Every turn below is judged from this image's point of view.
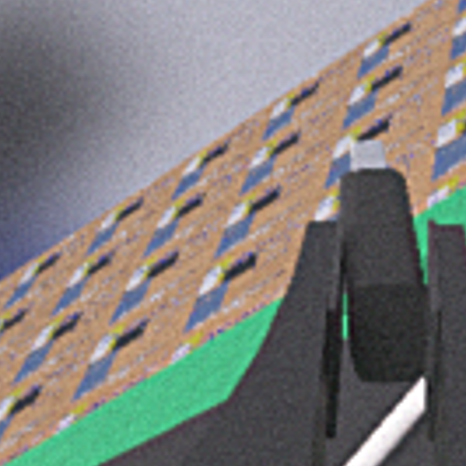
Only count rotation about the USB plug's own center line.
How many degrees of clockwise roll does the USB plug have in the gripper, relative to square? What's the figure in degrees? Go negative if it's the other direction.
-3.2
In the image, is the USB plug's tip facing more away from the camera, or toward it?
away
